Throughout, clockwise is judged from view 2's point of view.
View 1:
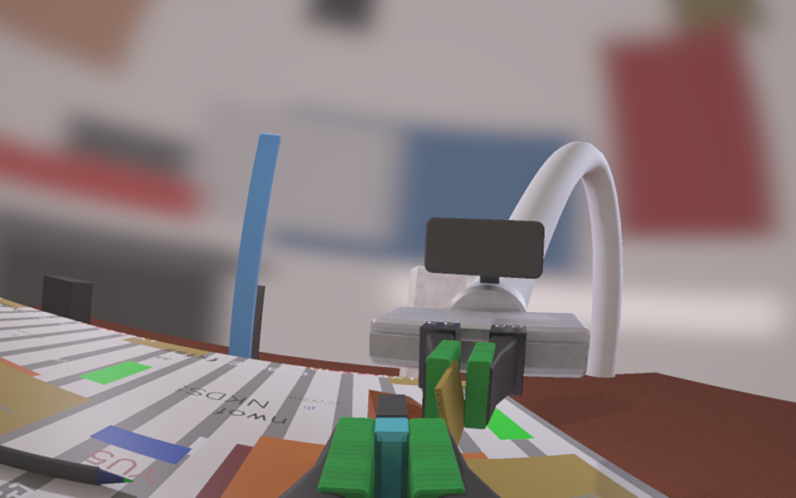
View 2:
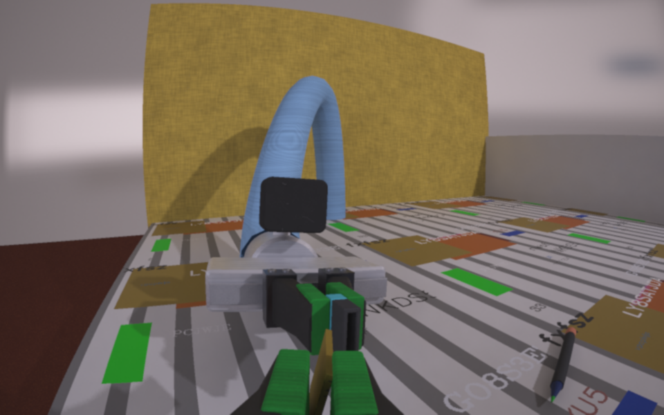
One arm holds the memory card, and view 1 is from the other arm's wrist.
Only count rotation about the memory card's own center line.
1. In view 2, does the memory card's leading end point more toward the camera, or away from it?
Away
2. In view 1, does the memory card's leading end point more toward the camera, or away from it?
Toward
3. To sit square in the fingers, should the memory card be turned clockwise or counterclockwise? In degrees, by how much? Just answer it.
12.2° counterclockwise
